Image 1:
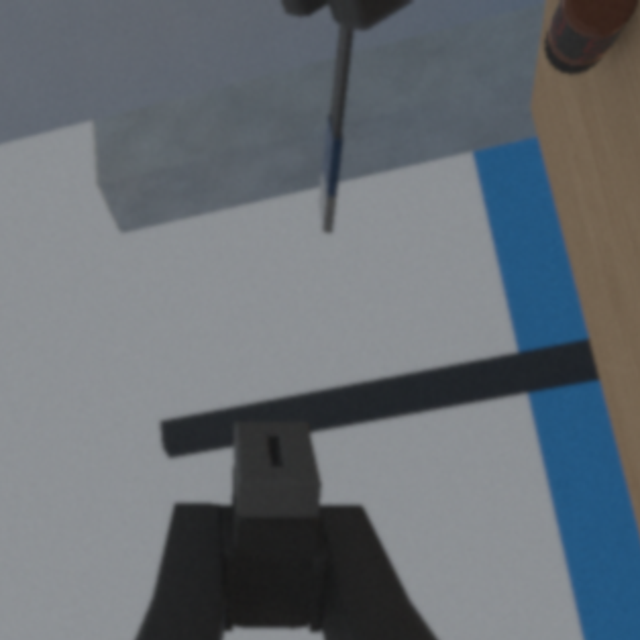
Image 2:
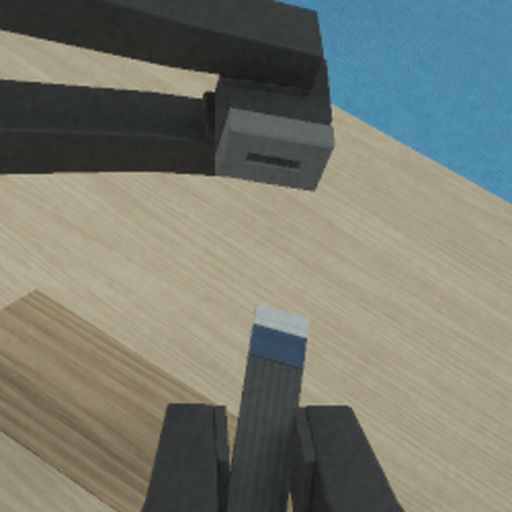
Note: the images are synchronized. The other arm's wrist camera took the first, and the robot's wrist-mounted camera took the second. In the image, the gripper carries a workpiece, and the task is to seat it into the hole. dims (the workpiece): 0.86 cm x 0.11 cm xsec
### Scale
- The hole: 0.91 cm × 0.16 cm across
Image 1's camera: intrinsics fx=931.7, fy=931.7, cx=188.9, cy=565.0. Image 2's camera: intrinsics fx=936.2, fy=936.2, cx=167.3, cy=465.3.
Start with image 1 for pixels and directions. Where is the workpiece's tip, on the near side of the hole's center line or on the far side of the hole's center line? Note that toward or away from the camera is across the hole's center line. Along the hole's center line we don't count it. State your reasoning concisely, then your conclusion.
Image 1: tip at (325, 217), hole at (275, 449)
Image 2: tip at (282, 313), hole at (274, 162)
Let g be the gap along the axis, d the offset away from image 1's camera, and s the offset to the right in image 1
s ≈ 3.9 mm
In image 1 it looks 26.7 mm out along the axis: 0.9 g + 0.44 d - 0.01 s = 26.7
In image 2 it looks 0.0 mm across the axis (right is positive): 0.9 d - 0.43 s = 0.0
Solving: g = 28.8 mm, d = 1.9 mm
=> Far side
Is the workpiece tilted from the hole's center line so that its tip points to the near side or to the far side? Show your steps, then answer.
If it were straight, the workpiece would be seen about 77° from end-on
It's seen about 69° from end-on
Its tail end leans 77 - 69 = 8° to the near side, so its tip points to the far side
=> Far side
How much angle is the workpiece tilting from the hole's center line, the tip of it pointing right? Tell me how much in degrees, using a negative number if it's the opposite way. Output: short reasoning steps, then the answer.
Tip at (325, 217)
10 mm back along its center line: (335, 125)
If it were straight, that would be at (333, 122)
The difference has a component of 2.0 px right
At about 9.29 px/mm, that's 2.0 / 9.29 = 0.2 mm
Its tail end leans asin(0.2 / 10) = 1° that way, so its tip points left
=> -1
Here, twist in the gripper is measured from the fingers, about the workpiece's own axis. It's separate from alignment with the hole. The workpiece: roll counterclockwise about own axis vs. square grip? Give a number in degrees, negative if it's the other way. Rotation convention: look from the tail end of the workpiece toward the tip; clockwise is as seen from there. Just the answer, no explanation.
-14
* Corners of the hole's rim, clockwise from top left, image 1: (267, 434), (279, 434), (284, 465), (271, 465)
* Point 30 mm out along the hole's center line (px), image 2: (281, 300)
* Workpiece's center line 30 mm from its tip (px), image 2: (260, 476)
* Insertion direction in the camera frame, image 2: [0.02, -0.86, 0.51]
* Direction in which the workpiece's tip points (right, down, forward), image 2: [0.16, -0.84, 0.52]
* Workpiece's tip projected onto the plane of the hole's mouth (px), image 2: (275, 182)
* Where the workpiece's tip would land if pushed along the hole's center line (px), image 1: (305, 444)
